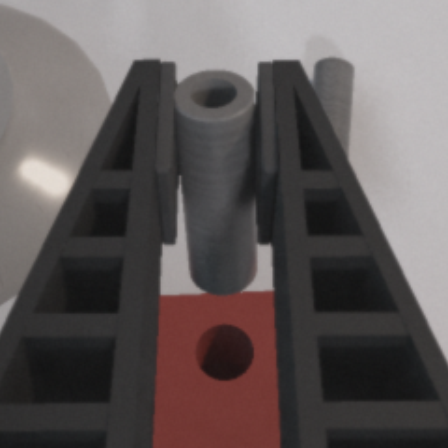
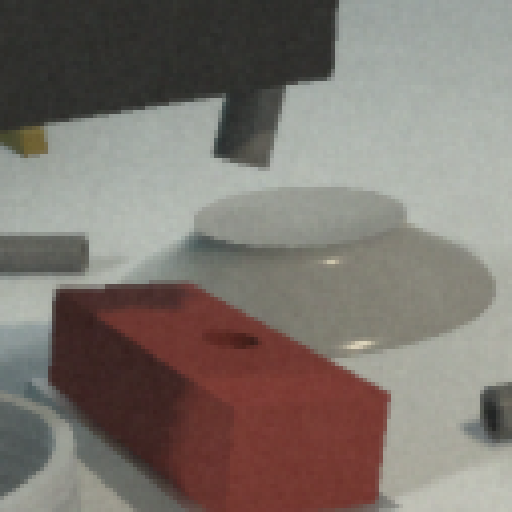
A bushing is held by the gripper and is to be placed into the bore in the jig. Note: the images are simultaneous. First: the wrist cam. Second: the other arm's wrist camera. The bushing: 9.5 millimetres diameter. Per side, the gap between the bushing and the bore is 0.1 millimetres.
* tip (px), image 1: (223, 267)
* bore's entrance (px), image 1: (224, 351)
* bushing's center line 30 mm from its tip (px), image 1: (213, 98)
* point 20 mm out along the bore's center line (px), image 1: (224, 292)
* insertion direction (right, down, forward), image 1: [0.00, 0.70, 0.72]
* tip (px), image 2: (240, 162)
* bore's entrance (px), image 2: (230, 339)
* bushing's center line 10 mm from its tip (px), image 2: (253, 100)
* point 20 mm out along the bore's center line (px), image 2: (242, 220)
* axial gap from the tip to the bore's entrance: 29.4 mm
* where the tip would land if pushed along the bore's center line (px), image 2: (223, 339)
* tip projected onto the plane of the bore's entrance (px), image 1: (223, 359)

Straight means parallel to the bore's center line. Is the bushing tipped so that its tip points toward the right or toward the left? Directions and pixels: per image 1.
Its tip points toward the right.

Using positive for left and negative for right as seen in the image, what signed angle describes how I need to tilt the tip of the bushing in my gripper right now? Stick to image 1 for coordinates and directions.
2°

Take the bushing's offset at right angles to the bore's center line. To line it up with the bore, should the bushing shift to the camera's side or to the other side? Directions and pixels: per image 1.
the other side

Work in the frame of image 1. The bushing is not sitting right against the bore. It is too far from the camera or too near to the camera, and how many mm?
Too near to the camera, by 1.3 mm.

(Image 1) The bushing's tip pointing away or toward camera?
toward

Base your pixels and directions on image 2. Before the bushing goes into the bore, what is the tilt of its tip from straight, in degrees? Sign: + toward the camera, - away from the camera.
+6°

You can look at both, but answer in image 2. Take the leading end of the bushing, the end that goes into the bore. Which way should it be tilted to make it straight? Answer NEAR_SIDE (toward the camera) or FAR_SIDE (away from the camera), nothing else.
FAR_SIDE
